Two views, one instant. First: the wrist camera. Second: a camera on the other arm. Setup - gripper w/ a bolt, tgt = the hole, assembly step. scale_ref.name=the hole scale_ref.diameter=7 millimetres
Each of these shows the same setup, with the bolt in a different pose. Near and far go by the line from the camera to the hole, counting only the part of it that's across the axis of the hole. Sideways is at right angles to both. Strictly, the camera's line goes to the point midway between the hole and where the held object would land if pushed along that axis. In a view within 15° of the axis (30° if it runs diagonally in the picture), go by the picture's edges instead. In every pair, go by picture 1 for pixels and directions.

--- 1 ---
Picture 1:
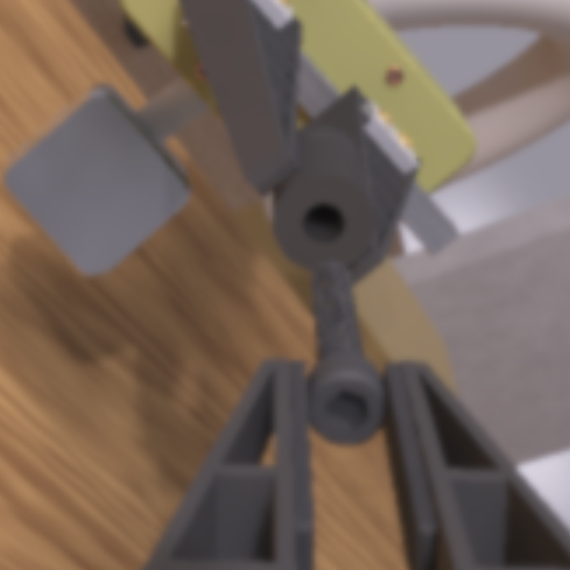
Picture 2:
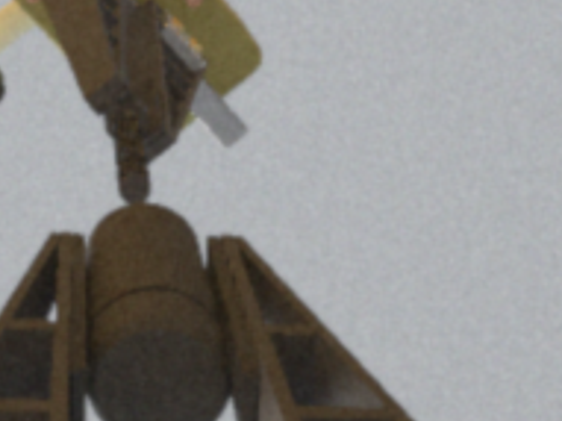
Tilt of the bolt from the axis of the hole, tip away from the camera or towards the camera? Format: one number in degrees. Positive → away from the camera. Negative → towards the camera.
0
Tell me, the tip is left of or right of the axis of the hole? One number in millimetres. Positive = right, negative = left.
0.0
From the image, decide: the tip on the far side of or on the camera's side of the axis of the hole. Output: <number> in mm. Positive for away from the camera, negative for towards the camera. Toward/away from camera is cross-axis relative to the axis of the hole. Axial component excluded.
0.0
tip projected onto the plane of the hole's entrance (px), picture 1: (323,223)

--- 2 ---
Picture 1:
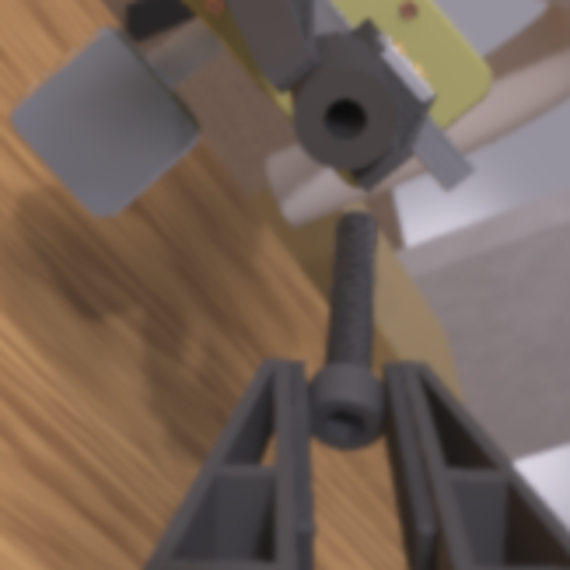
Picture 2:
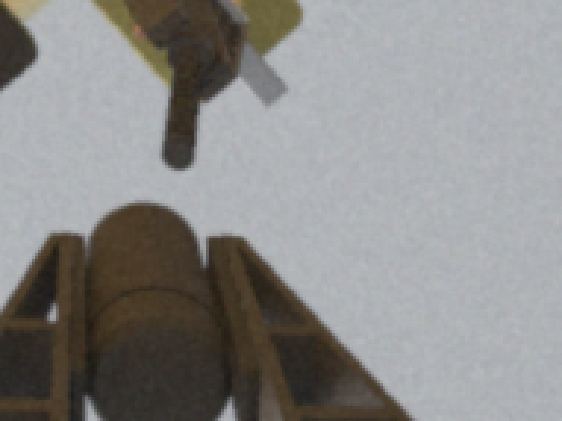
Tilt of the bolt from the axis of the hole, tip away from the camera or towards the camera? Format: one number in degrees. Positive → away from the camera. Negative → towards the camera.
-16
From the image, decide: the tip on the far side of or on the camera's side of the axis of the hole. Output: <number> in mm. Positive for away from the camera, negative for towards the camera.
9.1
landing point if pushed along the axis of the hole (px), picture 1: (346,174)

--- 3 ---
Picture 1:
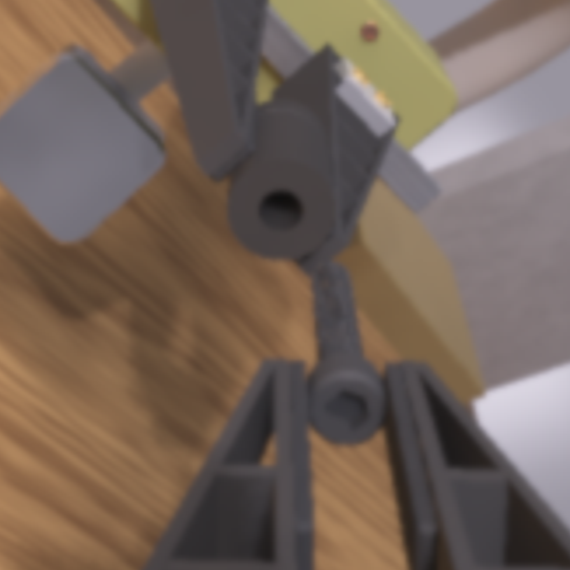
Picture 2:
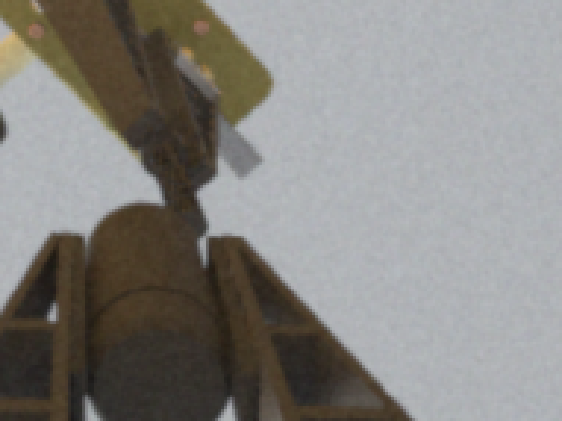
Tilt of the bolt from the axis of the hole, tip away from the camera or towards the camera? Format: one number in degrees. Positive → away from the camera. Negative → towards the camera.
4
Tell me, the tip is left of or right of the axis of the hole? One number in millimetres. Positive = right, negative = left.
6.7
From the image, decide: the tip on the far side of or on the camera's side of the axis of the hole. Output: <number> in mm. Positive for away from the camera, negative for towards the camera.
5.6
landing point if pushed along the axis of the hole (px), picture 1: (326,240)

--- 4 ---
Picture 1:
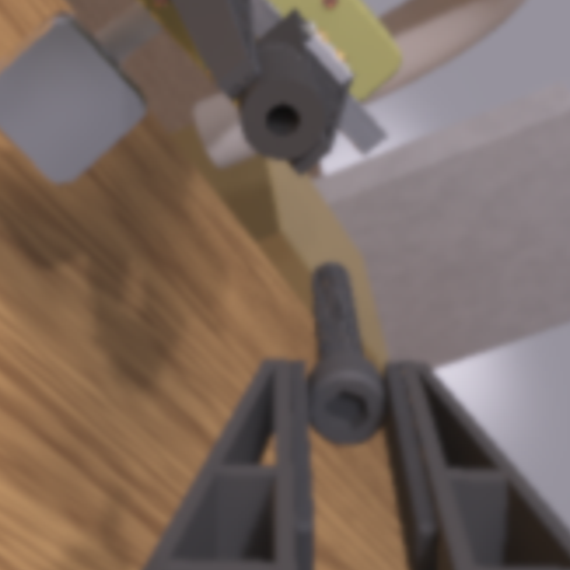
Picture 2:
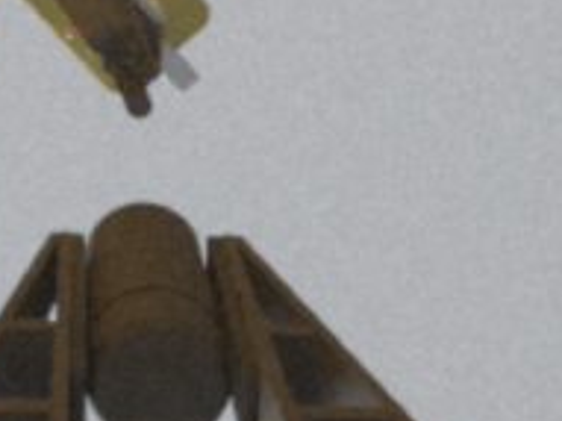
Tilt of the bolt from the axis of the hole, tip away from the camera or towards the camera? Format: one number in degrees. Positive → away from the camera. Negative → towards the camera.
5
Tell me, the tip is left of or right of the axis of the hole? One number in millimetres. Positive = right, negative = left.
1.0
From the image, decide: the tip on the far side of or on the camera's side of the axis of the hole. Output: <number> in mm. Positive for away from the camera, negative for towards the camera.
3.1
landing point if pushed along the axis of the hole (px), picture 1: (291,132)

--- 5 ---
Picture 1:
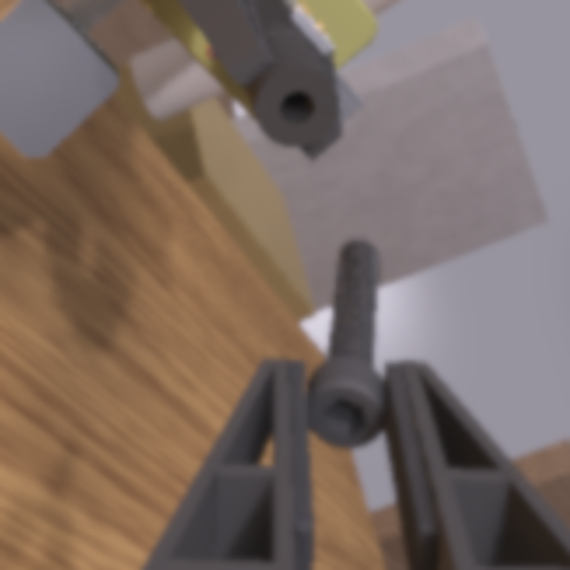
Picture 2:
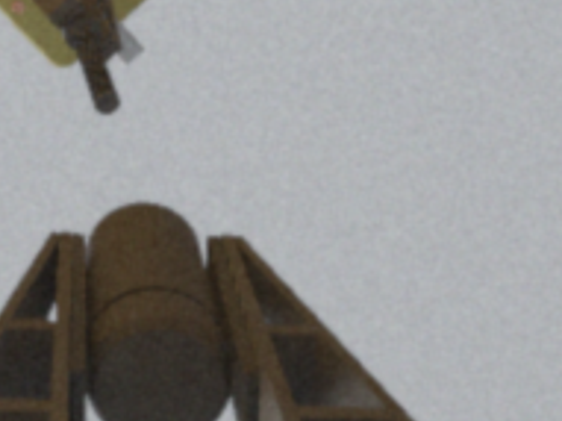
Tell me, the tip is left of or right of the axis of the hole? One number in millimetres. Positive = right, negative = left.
-1.3
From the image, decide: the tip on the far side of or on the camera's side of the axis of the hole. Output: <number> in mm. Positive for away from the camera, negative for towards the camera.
-3.4
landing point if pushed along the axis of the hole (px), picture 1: (284,96)
